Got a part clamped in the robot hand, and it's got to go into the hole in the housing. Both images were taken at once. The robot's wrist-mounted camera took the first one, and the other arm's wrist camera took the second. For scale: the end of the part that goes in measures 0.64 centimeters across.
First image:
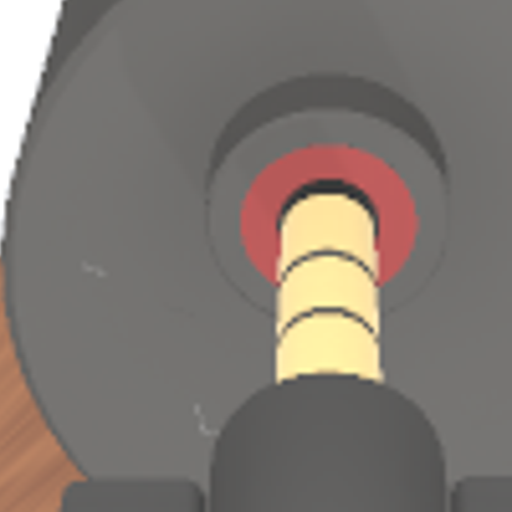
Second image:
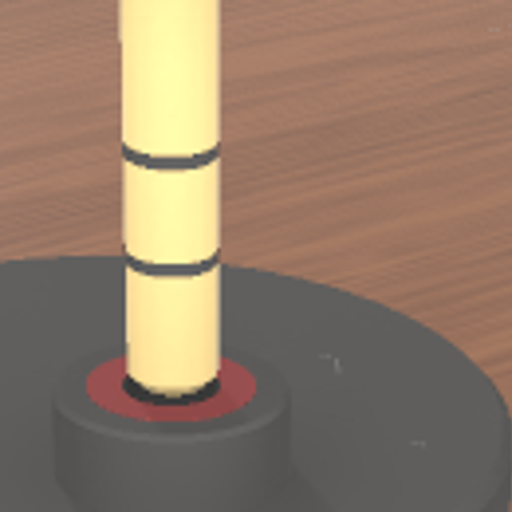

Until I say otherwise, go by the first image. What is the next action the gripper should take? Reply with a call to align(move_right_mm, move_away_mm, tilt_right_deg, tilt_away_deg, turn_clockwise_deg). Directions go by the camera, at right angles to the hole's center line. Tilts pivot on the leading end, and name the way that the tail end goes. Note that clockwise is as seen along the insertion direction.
align(0.0, -0.3, 0, 0, 0)

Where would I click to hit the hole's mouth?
(328, 224)

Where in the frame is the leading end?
(327, 229)

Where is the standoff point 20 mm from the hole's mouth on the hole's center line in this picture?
(329, 376)

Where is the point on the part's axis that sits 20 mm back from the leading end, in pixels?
(328, 380)

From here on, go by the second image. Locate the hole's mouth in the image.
(171, 385)

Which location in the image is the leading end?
(172, 381)

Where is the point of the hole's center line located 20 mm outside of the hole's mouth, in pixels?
(168, 106)

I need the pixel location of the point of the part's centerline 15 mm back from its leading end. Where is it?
(170, 175)

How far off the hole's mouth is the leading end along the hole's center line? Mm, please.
0.2 mm

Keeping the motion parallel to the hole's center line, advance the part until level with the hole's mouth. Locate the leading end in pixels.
(172, 384)

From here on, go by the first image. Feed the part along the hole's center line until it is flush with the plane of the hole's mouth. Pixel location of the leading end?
(327, 227)
